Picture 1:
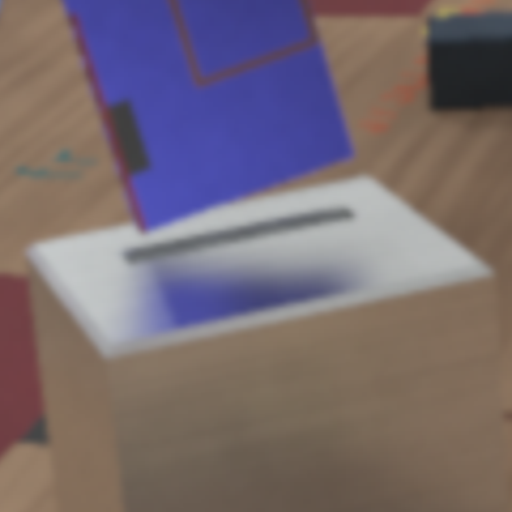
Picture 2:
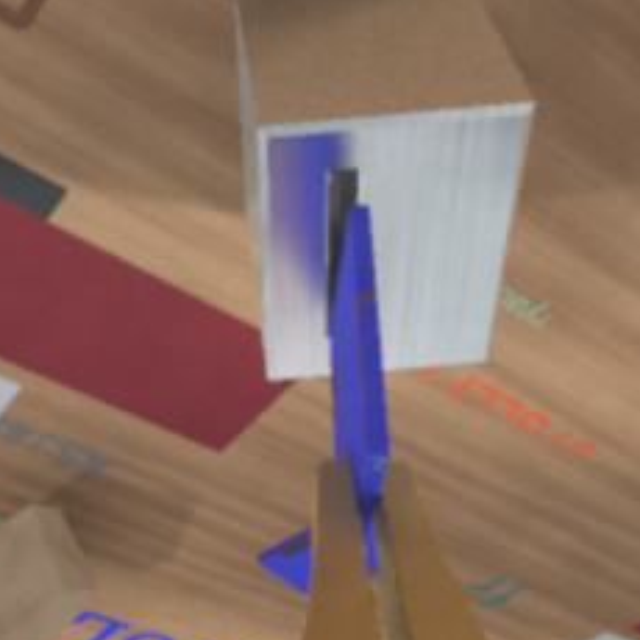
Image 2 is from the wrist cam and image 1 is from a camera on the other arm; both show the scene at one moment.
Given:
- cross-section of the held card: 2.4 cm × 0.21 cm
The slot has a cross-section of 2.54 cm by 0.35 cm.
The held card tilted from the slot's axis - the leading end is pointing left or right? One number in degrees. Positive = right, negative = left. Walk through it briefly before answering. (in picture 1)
Leading end at (246, 193)
20 mm back along its center line: (190, 15)
If it were straight, that would be at (229, 10)
The difference has a component of 39.2 px left
At about 9.85 px/mm, that's 39.2 / 9.85 = 4.0 mm
Its back end leans asin(4.0 / 20) = 12° that way, so its leading end points right
So: 12
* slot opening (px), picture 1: (240, 233)
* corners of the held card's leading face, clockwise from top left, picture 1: (137, 230), (349, 152), (355, 157), (141, 236)
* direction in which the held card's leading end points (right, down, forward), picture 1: [0.30, 0.91, 0.27]
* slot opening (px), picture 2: (342, 258)
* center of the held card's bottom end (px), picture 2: (347, 274)
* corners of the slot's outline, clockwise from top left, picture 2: (329, 172), (359, 170), (352, 332), (326, 335)
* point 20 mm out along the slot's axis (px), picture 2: (368, 372)
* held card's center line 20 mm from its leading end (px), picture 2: (356, 415)
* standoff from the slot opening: 4.3 mm
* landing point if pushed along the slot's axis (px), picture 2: (342, 252)
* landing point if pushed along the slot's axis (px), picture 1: (249, 232)
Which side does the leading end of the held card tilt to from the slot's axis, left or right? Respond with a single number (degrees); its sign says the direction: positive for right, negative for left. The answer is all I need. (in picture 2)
7
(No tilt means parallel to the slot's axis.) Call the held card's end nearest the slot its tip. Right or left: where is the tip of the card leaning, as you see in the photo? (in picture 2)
right
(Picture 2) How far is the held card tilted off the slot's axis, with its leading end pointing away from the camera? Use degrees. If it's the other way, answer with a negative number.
-9
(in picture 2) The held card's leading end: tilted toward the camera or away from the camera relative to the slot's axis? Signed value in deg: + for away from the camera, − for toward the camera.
-9
